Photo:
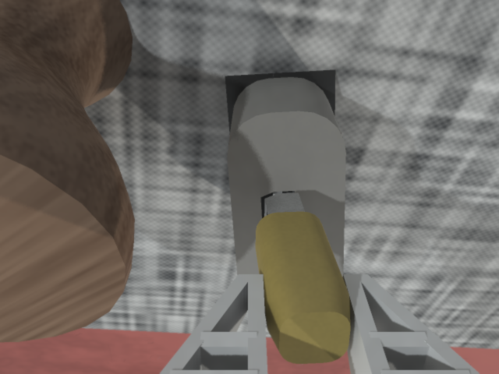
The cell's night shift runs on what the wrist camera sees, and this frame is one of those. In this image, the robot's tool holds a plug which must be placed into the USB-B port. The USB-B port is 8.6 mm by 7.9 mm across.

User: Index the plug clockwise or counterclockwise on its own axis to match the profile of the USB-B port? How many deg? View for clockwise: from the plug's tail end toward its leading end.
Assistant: 4 degrees counterclockwise
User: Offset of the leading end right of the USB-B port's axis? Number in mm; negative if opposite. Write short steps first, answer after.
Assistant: Leading end at [281, 208], USB-B port at [278, 207]
Gap along the axis ≈ 6.6 mm
Pushed straight in, it lands at [279, 195]
Its miss has a component of 2.7 px right
Scale that way ≈ 4.31 px/mm
Offset = 2.7 / 4.31 = 0.6 mm
=> 0.6
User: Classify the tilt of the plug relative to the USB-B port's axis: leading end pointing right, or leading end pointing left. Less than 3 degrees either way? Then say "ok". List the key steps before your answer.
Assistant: Leading end at [281, 208]
30 mm back along its center line: [303, 294]
If it were straight, that would be at [287, 295]
The difference has a component of 15.5 px right
At about 5.98 px/mm, that's 15.5 / 5.98 = 2.6 mm
Its tail end leans asin(2.6 / 30) = 5° that way, so its leading end points left
=> left
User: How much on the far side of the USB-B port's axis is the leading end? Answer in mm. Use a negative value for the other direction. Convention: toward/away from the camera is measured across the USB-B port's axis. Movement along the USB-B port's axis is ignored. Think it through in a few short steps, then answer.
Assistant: Leading end at [281, 208], USB-B port at [278, 207]
Gap along the axis ≈ 6.6 mm
Pushed straight in, it lands at [279, 195]
Its miss has a component of 12.7 px closer to the camera
Scale that way ≈ 3.79 px/mm
Offset = 12.7 / 3.79 = 3.4 mm
=> -3.4
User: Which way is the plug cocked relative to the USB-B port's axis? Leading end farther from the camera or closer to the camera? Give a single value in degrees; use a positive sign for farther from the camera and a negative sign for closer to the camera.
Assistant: 0
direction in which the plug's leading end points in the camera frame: [-0.07, -0.43, 0.90]
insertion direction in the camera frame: [0.02, -0.44, 0.90]
